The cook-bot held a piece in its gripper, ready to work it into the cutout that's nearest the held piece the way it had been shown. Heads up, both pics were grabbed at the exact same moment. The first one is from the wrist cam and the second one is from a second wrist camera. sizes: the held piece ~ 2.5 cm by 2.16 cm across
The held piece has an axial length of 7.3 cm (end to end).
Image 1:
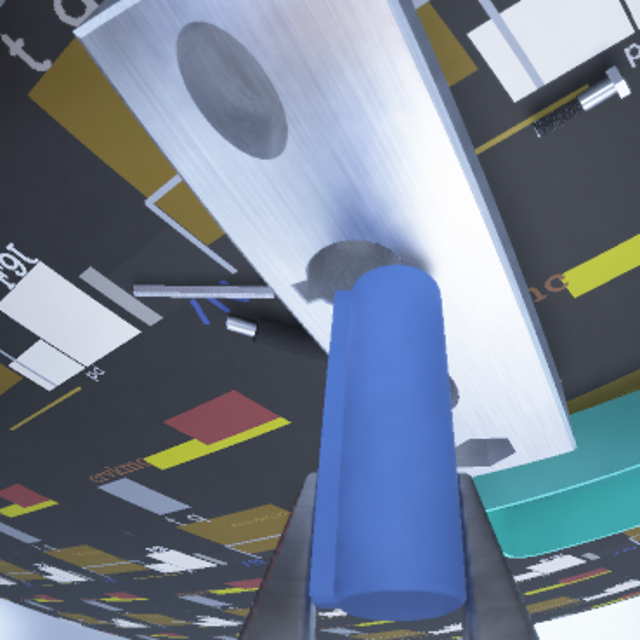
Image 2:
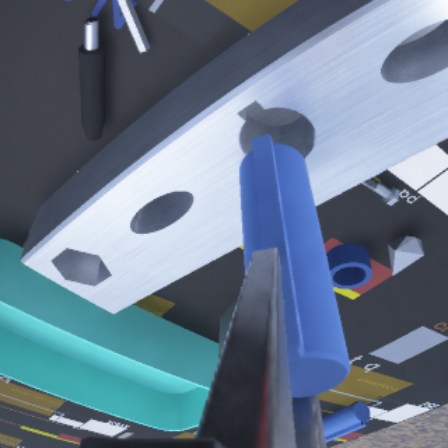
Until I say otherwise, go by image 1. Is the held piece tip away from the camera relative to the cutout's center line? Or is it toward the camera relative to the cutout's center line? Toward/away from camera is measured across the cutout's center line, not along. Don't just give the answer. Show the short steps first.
Image 1: tip at [395, 296], cutout at [355, 276]
Image 2: tip at [272, 169], cutout at [277, 139]
Let g be the gap along the axis, d the offset away from image 1's camera, and s the offset to the right in image 1
s ≈ 9.3 mm
In image 1 it looks 4.6 mm out along the axis: 0.73 g + 0.68 d - 0.03 s = 4.6
In image 2 it looks -1.9 mm across the axis (right is positive): -0.97 d + 0.23 s = -1.9
Solving: g = 2.8 mm, d = 4.2 mm
=> away
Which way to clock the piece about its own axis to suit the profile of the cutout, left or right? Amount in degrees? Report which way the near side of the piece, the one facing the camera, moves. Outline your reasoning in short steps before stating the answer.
Across its tip, its midline runs from [347, 296] to [444, 296]
Matched to the cutout, that would run from [351, 309] to [441, 282]
So it's rolled about 23° right
=> left, 23°
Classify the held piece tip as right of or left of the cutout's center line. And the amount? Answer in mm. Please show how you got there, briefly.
Tip at [395, 296], cutout at [355, 276]
Gap along the axis ≈ 2.9 mm
Pushed straight in, it lands at [395, 287]
Its miss has a component of 39.2 px right
Scale that way ≈ 4.21 px/mm
Offset = 39.2 / 4.21 = 9.3 mm
=> right, 9.3 mm
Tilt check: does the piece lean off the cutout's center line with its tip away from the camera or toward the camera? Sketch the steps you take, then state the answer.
Tip at [395, 296]
50 mm back along its center line: [398, 487]
If it were straight, that would be at [408, 495]
The difference has a component of 8.2 px toward the camera
At about 1.99 px/mm, that's 8.2 / 1.99 = 4.1 mm
Its rear end leans asin(4.1 / 50) = 5° that way, so its tip points away from the camera
=> away
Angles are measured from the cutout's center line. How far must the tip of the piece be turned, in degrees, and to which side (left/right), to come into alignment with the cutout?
2 degrees, left
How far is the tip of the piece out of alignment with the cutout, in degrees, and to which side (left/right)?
2 degrees, right
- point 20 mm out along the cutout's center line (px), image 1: [355, 345]
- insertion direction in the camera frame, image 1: [-0.04, -0.67, 0.75]
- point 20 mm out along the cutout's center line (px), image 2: [278, 183]
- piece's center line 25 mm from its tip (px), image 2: [280, 224]
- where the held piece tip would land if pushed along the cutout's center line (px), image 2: [272, 163]
